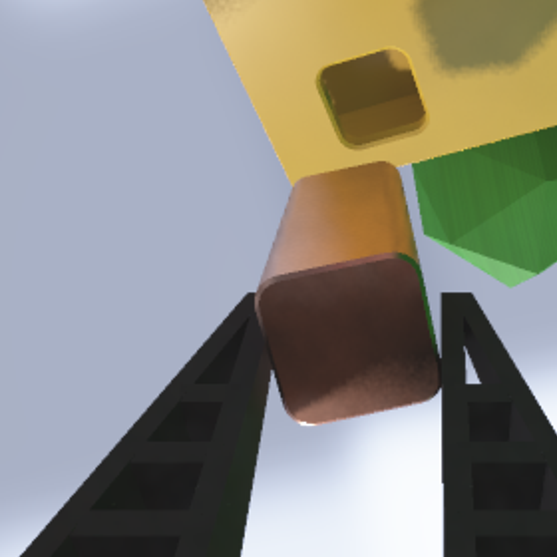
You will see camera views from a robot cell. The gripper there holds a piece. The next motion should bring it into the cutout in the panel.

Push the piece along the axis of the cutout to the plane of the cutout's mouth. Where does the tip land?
(370, 94)
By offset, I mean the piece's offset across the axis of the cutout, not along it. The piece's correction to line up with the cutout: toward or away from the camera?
Away
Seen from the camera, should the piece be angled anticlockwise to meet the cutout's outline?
Yes
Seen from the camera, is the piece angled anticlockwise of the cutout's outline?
No
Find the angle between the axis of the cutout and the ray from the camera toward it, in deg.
27°
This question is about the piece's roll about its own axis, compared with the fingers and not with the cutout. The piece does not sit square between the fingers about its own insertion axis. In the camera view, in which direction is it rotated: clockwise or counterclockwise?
Counterclockwise
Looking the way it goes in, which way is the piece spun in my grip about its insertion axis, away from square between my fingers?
Counterclockwise
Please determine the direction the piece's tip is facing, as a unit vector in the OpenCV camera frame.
[-0.08, -0.35, 0.93]
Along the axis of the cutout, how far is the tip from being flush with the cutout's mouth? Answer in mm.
58.4 mm
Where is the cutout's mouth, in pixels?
(373, 100)
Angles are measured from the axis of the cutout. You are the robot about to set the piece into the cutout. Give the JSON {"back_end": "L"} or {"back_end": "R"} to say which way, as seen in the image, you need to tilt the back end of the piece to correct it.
{"back_end": "L"}
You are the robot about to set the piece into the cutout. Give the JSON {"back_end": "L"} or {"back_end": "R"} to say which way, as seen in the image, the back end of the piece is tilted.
{"back_end": "R"}
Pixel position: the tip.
(354, 221)
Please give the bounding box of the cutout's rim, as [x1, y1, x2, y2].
[314, 46, 430, 150]
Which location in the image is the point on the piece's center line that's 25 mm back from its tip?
(353, 256)
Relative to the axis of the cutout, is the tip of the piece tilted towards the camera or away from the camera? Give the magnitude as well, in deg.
Away, 20°
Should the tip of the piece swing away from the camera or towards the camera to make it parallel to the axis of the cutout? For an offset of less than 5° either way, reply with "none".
Towards
